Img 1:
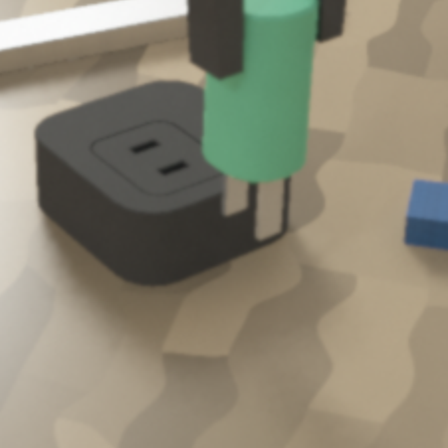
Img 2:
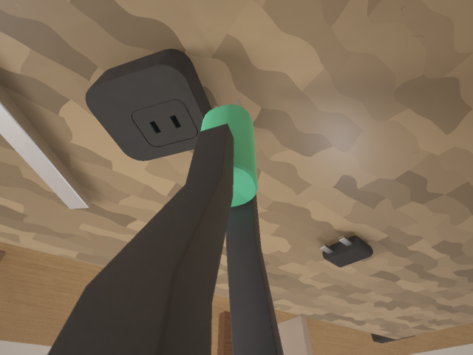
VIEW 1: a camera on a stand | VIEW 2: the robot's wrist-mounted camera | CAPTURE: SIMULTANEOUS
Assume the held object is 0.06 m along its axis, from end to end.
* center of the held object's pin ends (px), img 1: (250, 223)
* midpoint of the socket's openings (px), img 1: (159, 156)
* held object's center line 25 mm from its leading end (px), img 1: (256, 131)
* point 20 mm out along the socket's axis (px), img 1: (159, 87)
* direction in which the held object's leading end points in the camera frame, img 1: [-0.05, 0.88, 0.47]
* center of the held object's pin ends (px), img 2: (229, 107)
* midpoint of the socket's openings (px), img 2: (165, 125)
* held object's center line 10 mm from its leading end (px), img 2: (228, 117)
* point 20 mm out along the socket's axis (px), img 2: (157, 147)
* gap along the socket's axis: 0.2 mm
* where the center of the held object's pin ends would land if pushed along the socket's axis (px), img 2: (229, 107)
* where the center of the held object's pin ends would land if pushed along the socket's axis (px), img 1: (250, 224)
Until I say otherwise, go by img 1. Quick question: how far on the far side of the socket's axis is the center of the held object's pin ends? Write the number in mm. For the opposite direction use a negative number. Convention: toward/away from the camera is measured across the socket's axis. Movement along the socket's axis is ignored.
-30.2
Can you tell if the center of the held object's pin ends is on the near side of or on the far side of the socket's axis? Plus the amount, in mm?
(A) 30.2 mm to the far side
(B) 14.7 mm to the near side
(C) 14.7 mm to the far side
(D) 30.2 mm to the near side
D
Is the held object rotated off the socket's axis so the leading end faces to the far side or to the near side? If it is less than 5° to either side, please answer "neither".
neither
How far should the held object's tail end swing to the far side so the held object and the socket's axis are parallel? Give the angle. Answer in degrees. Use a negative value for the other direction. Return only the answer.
-0.9
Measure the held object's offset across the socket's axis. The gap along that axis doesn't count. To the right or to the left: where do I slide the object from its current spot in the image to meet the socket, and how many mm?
To the left, 22.6 mm
